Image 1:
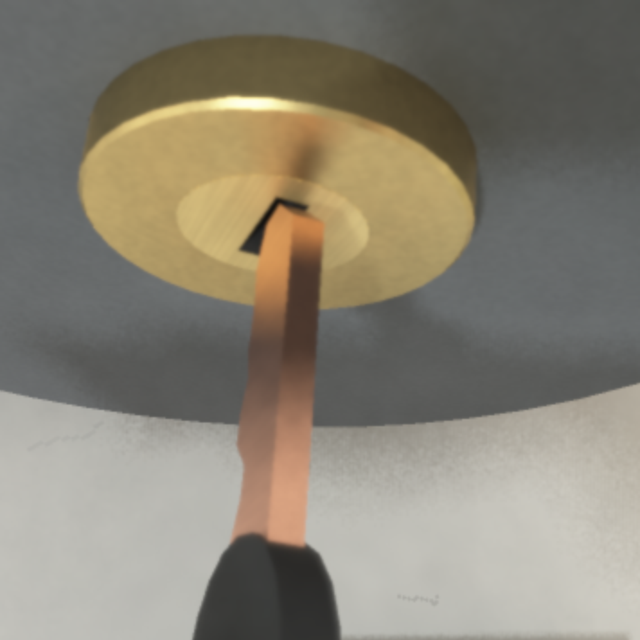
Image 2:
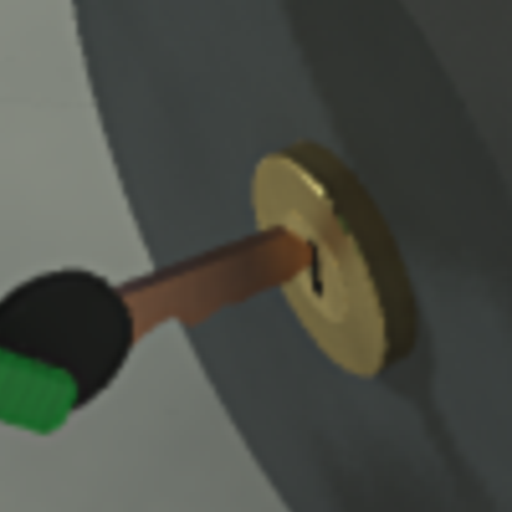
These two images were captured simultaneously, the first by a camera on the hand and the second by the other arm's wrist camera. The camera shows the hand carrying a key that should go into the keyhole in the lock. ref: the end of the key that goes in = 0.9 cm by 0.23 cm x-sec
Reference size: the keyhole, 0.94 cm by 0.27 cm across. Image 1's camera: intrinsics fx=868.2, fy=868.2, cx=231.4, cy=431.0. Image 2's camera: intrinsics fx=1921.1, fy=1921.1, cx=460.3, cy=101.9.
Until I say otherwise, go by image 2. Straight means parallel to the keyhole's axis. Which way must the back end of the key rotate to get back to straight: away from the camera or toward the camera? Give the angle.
Away from the camera, 4.7°
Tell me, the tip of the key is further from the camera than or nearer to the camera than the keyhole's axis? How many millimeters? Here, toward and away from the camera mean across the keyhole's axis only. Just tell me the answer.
2.7 mm nearer
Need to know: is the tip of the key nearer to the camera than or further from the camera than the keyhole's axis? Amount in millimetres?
2.7 mm nearer
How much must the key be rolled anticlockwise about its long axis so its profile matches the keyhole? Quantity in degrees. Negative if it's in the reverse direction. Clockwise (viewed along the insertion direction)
0.0
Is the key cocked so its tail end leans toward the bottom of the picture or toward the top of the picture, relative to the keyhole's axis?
Up
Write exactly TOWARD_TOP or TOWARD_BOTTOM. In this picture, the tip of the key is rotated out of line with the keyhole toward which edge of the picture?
TOWARD_BOTTOM
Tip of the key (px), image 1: [287, 218]
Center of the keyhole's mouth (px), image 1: [271, 229]
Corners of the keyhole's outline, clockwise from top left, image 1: [276, 195], [310, 205], [268, 258], [237, 250]
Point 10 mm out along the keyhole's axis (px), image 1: [257, 348]
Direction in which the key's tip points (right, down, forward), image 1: [0.09, -0.92, 0.38]
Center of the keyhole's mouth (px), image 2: [315, 267]
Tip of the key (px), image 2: [306, 249]
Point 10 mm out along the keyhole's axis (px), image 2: [245, 302]
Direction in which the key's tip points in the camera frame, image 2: [0.81, -0.29, 0.50]
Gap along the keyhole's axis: 0.9 mm
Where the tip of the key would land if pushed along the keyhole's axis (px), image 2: [312, 246]
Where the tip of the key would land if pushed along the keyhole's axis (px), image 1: [289, 207]
